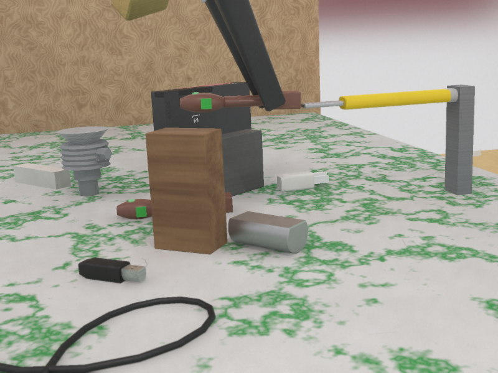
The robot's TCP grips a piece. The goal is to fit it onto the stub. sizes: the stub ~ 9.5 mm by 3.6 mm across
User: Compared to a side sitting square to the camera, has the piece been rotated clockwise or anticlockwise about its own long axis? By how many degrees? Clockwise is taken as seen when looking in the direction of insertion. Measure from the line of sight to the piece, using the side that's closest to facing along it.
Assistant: 6° clockwise
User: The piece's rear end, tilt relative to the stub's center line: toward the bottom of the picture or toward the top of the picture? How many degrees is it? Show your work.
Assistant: Leading end at (298, 99)
50 mm back along its center line: (234, 101)
If it were straight, that would be at (235, 103)
The difference has a component of 2.4 px toward the top of the picture
At about 1.32 px/mm, that's 2.4 / 1.32 = 1.8 mm
Its rear end leans asin(1.8 / 50) = 2° that way, so its leading end points toward the bottom of the picture
Answer: 2° up
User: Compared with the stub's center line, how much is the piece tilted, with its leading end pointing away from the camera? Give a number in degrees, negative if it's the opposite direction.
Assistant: -7
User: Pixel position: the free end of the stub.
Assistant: (302, 105)
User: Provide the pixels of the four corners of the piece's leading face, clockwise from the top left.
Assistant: (296, 90), (301, 92), (301, 108), (296, 106)
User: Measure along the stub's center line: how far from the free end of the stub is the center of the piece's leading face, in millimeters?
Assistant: 3.1 mm
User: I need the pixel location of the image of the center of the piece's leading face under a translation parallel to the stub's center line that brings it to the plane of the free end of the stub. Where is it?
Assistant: (302, 99)
